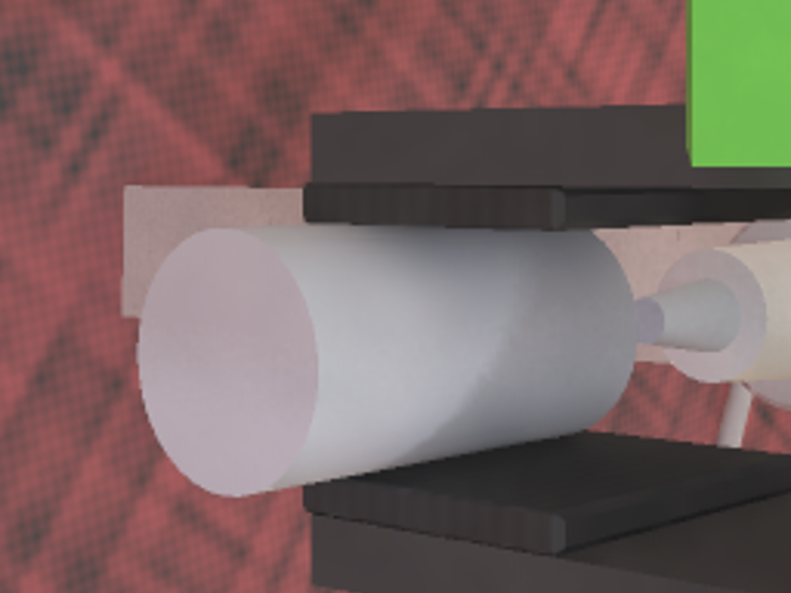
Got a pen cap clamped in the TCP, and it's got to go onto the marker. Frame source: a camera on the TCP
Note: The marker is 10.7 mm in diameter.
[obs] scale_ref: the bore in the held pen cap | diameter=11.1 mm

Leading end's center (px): (550, 325)
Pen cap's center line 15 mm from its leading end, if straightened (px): (395, 337)
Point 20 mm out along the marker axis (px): (454, 335)
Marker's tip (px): (645, 320)
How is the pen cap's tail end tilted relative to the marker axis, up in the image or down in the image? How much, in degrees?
1° down
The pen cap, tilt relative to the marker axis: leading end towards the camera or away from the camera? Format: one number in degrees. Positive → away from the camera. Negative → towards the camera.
0
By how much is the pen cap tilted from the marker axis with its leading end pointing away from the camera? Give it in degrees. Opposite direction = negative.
0
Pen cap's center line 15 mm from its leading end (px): (394, 342)
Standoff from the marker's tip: 9 mm
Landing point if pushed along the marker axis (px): (627, 319)
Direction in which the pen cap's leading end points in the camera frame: [0.65, 0.00, 0.76]
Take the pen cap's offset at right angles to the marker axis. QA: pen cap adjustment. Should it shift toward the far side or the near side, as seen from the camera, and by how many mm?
Near side, 1 mm
